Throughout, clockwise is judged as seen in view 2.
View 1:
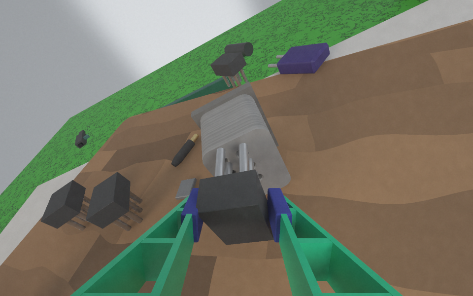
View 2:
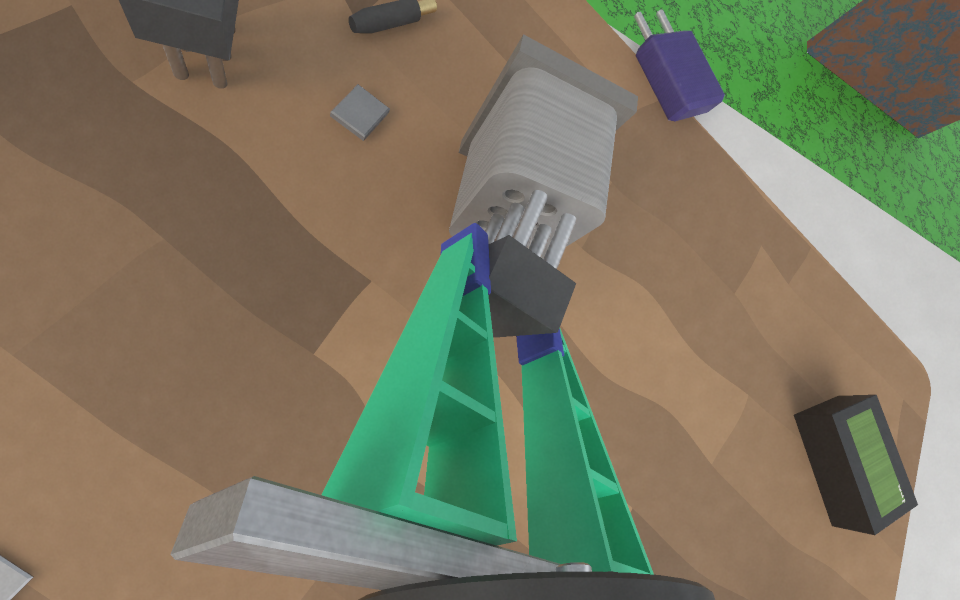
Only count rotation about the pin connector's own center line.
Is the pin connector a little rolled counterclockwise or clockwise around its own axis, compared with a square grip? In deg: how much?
counterclockwise, 16.7°
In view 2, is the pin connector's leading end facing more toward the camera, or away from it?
away
